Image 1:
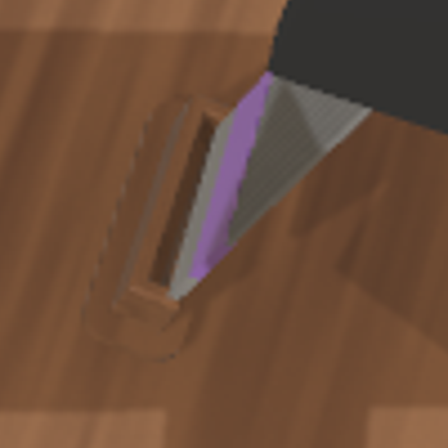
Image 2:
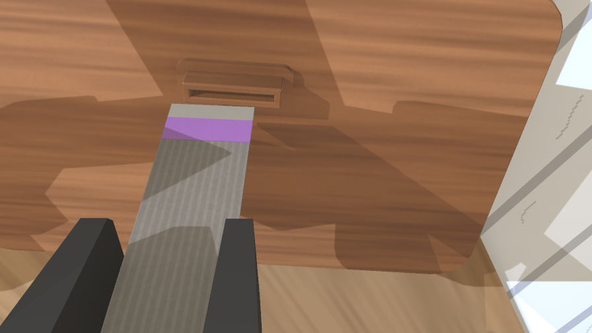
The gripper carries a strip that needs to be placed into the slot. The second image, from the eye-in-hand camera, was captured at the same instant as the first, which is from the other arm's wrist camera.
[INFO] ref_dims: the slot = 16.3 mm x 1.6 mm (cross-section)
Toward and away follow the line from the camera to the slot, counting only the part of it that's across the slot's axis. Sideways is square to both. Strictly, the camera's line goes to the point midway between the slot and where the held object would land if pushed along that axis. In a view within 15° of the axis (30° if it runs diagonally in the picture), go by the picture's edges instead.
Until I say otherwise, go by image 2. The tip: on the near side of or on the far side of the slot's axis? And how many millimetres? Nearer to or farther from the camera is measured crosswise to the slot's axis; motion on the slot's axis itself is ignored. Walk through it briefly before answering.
Image 2: tip at [213, 107], slot at [232, 96]
Image 1: tip at [197, 213], slot at [188, 197]
Let g be the gap along the axis, d the offset away from image 2's camera, and s the offset to the right in image 2
s ≈ -3.1 mm
In image 2 it looks 2.7 mm out along the axis: 0.55 g + 0.83 d + 0.02 s = 2.7
In image 1 it looks 1.3 mm across the axis (right is positive): 1.0 d - 0.09 s = 1.3
Solving: g = 3.5 mm, d = 1.0 mm
So: far side, 1.0 mm

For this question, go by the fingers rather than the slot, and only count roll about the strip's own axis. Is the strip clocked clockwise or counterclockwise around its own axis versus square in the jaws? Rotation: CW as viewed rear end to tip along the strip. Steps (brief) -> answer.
Across its tip, its midline runs from [172, 105] to [254, 109]
Square in the fingers, that would run from [172, 106] to [254, 107]
So it's rolled about 3° clockwise
So: clockwise

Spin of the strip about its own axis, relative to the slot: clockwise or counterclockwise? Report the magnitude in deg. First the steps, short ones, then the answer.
Across its tip, its midline runs from [172, 105] to [254, 109]
Matched to the slot, that would run from [171, 104] to [254, 110]
So it's rolled about 2° counterclockwise
So: counterclockwise, 2 degrees

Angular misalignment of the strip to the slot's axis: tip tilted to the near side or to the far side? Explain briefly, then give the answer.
Tip at [213, 107]
30 mm back along its center line: [185, 229]
If it were straight, that would be at [186, 220]
The difference has a component of 9.8 px to the far side
At about 4.57 px/mm, that's 9.8 / 4.57 = 2.1 mm
Its rear end leans asin(2.1 / 30) = 4° that way, so its tip points to the near side
So: near side

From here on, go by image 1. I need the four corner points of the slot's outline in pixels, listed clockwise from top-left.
[206, 111], [224, 118], [169, 286], [151, 278]

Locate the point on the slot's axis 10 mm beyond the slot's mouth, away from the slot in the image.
[234, 135]

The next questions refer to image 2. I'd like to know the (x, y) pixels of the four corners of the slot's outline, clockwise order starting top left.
[189, 90], [274, 96], [273, 102], [190, 97]

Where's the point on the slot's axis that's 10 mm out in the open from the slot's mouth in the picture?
[226, 126]

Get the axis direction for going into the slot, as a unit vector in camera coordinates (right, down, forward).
[0.02, -0.64, 0.77]

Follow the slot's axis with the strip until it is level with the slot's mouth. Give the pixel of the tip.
[215, 97]

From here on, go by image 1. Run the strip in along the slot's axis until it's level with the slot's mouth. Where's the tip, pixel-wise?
[182, 233]
